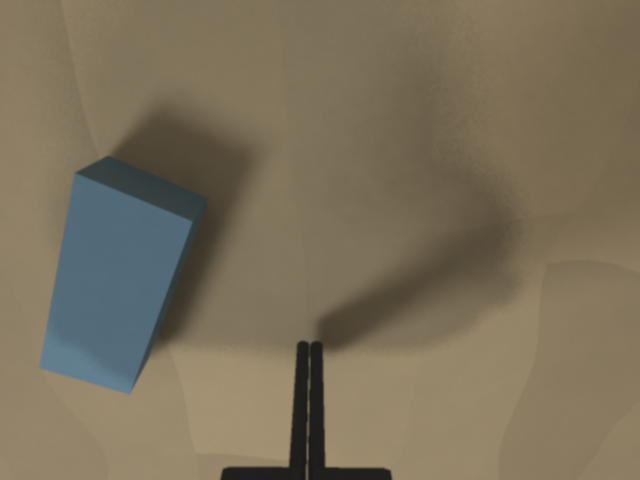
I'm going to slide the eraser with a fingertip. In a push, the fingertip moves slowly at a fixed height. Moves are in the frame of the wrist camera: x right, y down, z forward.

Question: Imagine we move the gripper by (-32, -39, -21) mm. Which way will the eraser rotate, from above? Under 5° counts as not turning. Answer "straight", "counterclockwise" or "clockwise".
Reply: counterclockwise

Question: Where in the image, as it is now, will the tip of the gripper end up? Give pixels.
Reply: (162, 214)
